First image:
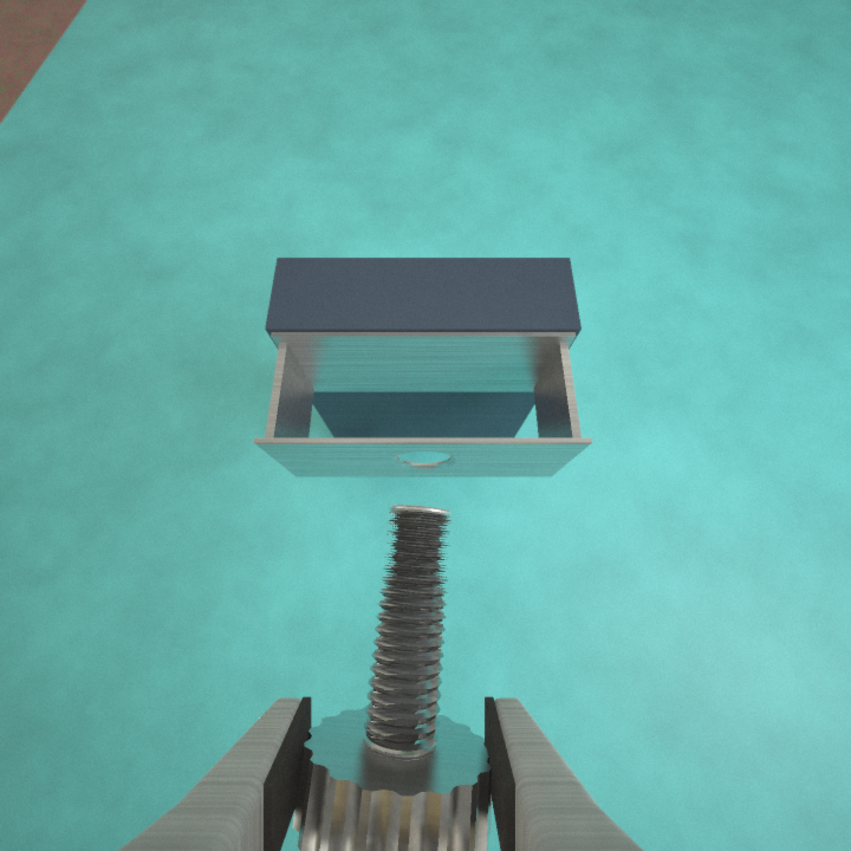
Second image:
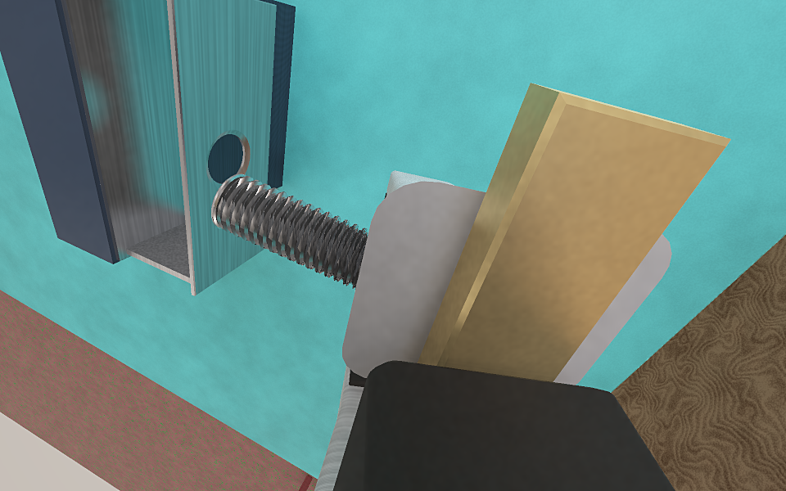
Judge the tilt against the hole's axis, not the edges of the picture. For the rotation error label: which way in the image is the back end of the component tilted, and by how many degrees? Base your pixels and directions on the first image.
Left, 5°
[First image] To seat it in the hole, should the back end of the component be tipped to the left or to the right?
right
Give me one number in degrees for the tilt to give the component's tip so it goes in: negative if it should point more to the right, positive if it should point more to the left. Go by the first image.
+5°
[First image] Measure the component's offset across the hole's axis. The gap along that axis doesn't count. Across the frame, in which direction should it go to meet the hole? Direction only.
right
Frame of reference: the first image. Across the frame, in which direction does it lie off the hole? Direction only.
left
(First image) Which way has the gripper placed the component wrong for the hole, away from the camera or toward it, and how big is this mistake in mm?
Toward the camera, 25.3 mm.
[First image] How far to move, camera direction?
25.3 mm away from the camera.
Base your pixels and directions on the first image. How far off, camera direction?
25.3 mm too close to the camera.
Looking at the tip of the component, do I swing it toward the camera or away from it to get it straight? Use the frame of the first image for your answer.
Away
